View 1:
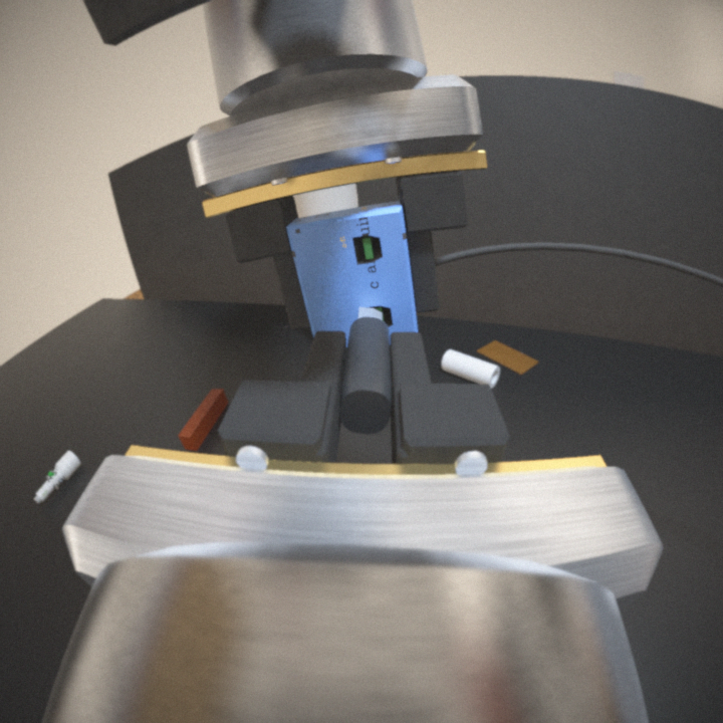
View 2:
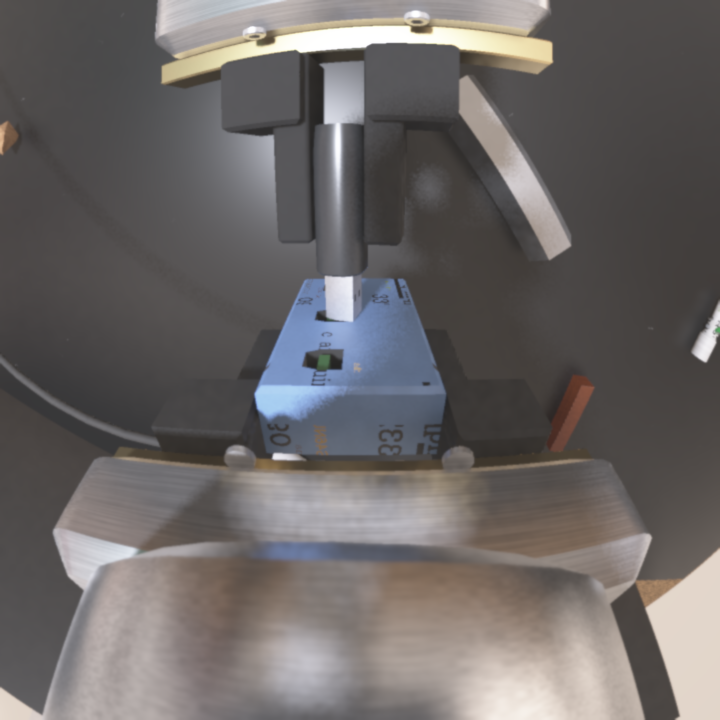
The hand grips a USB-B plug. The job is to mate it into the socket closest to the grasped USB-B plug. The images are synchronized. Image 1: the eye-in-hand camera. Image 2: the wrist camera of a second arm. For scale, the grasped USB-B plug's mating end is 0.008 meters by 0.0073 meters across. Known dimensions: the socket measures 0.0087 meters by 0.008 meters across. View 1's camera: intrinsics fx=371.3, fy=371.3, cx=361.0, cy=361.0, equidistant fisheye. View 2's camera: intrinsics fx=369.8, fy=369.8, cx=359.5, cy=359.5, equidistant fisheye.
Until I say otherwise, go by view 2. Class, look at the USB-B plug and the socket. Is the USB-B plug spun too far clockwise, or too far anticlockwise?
clockwise
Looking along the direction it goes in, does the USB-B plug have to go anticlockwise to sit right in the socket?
Yes
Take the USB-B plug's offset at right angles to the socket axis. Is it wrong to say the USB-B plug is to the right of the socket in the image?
No
